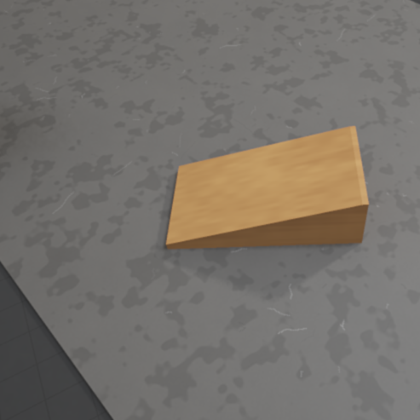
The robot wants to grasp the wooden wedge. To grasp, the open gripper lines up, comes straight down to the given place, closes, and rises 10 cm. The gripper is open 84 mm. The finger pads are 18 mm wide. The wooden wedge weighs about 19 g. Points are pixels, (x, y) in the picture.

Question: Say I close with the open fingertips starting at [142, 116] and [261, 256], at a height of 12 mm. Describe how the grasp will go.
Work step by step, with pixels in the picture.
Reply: Way in: clear.
The fingers overlap it by 1 mm from their tips.
They only catch its edge, so the first finger pushes it aside.
Answer: A finger catches its edge, and pushes it aside.
